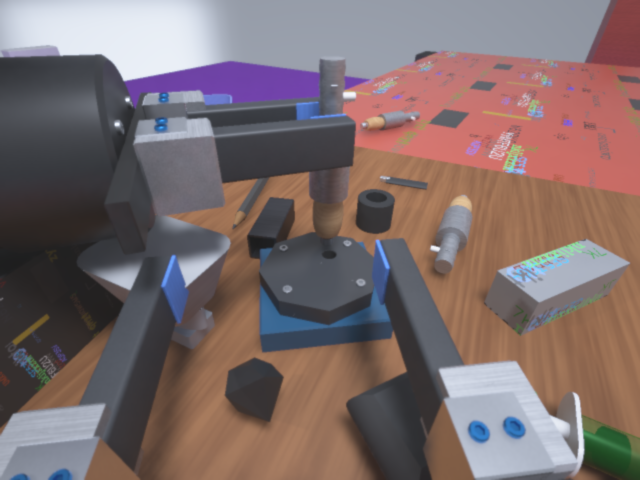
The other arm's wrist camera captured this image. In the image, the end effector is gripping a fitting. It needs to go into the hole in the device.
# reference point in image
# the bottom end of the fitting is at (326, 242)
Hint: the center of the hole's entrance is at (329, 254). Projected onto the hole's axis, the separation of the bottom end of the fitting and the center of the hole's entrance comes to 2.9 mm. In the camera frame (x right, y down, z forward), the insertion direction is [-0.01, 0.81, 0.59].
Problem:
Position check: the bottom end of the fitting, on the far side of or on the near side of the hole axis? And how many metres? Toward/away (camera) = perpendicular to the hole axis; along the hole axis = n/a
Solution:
far side, 0.0076 m
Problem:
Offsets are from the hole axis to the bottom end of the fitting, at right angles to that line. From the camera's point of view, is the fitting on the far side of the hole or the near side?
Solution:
The far side
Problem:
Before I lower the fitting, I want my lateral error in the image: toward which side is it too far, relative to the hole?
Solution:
The left.
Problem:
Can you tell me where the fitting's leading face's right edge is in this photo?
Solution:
(333, 242)
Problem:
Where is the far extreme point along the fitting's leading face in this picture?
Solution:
(327, 238)
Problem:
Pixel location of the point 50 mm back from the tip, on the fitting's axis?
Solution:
(329, 162)
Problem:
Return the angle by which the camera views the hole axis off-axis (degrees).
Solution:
52 degrees
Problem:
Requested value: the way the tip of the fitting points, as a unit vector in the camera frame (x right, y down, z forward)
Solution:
[-0.01, 0.81, 0.59]
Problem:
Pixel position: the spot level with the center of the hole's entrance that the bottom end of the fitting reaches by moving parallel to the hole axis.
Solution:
(326, 246)
